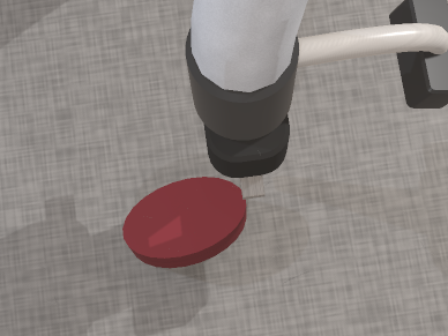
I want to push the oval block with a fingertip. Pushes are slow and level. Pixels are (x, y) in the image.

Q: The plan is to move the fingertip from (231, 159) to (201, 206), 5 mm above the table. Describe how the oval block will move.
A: It slides along with almost no turn.
